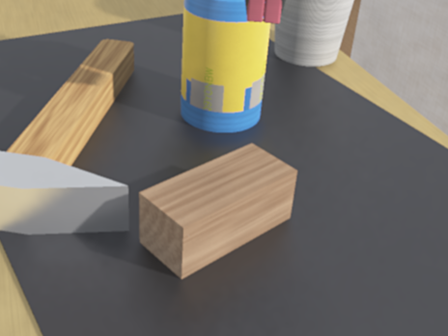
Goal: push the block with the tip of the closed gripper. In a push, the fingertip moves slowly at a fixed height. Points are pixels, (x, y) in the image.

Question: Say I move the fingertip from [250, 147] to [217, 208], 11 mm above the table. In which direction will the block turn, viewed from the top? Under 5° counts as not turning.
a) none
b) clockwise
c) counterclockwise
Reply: b
